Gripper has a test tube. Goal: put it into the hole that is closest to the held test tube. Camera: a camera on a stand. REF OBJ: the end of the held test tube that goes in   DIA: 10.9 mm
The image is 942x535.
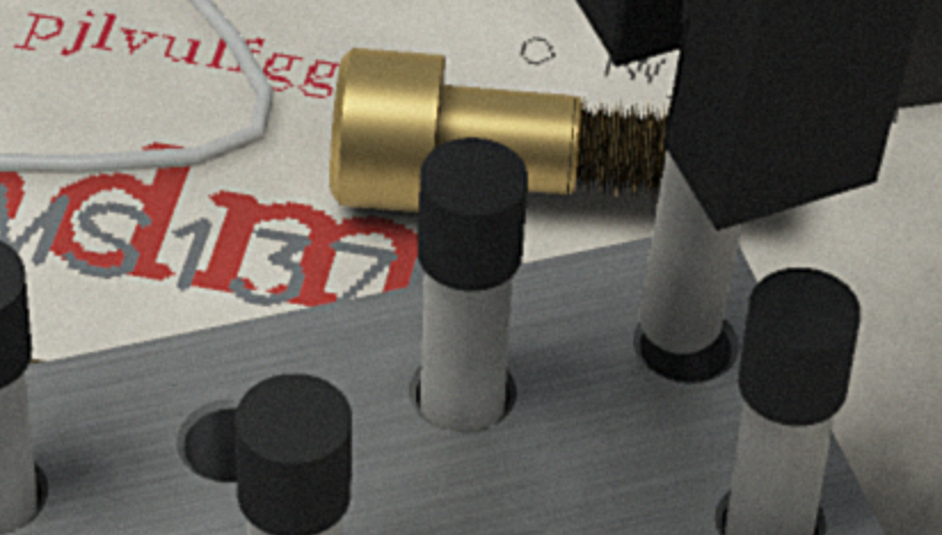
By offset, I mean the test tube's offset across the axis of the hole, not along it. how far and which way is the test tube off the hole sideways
1.2 mm left
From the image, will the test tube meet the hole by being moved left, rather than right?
No
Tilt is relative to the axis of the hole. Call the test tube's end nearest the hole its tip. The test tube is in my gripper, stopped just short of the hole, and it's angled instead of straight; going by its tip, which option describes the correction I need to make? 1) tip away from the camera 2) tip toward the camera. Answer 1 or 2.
2
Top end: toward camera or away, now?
toward
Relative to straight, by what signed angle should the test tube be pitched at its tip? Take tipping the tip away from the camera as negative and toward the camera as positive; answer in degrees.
+4°
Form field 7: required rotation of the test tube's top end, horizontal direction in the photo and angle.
Left, 2°
